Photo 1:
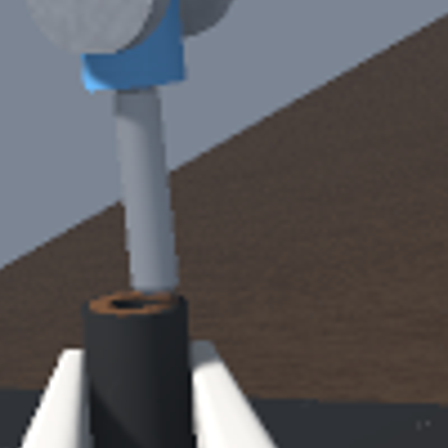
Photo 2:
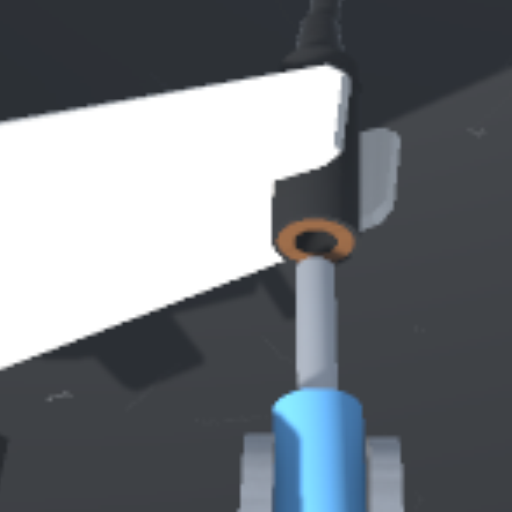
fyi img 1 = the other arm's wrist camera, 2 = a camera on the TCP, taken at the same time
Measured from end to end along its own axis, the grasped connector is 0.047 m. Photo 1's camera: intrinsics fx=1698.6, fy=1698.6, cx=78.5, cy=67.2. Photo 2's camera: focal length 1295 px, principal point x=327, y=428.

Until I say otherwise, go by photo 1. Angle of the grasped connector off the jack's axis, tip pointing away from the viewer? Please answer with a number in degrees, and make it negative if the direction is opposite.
-3
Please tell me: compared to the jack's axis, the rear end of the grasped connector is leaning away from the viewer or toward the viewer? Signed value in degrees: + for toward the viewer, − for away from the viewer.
-3
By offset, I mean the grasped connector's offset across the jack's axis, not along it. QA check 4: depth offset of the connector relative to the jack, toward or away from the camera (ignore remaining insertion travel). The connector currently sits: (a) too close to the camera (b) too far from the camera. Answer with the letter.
a
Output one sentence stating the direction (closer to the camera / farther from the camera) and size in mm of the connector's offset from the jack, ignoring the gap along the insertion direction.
The connector is 1 mm closer to the camera.
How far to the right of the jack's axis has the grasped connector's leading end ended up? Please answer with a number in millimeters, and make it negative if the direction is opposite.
2
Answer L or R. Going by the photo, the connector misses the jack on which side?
R
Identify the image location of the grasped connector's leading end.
x=156, y=291
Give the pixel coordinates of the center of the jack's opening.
x=133, y=303
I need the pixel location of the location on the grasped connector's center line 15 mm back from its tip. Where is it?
x=138, y=119
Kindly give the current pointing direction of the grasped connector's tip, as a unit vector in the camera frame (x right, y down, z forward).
[0.10, 0.99, 0.05]
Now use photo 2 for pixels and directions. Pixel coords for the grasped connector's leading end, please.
x=315, y=264
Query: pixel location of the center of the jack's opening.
x=315, y=242
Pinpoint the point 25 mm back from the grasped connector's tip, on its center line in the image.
x=318, y=474
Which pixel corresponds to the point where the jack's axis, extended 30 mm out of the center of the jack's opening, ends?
x=310, y=507
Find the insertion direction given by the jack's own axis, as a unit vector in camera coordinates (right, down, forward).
[0.01, -0.89, 0.45]
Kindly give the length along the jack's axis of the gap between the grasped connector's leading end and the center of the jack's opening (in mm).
1 mm
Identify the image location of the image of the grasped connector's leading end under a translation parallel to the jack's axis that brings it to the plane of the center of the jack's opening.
x=315, y=254
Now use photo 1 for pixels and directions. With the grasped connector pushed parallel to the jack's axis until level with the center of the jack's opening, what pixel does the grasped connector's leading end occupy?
x=157, y=305
